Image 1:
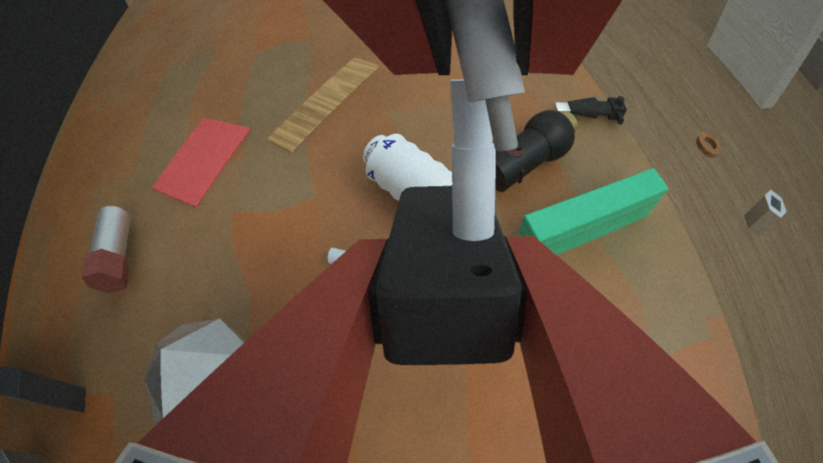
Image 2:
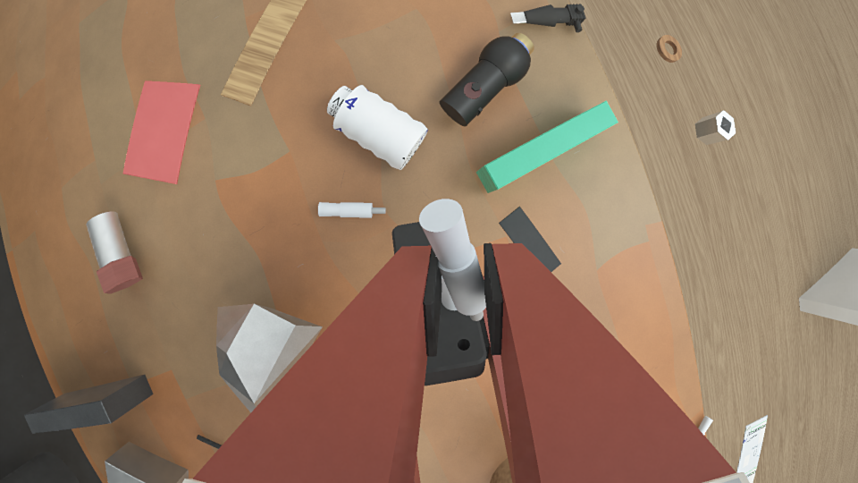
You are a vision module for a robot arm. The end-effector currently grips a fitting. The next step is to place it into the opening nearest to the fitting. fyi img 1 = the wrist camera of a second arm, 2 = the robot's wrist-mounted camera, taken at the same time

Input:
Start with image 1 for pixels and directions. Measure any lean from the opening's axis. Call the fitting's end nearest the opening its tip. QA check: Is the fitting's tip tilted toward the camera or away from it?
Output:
The tip is tilted 5° toward the camera.
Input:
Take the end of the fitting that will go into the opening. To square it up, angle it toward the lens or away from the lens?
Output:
Away from the lens
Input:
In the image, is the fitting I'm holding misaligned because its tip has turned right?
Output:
Yes
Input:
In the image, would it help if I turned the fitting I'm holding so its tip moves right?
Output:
No
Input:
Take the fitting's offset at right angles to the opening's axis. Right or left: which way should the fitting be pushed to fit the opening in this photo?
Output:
It should be pushed to the left.
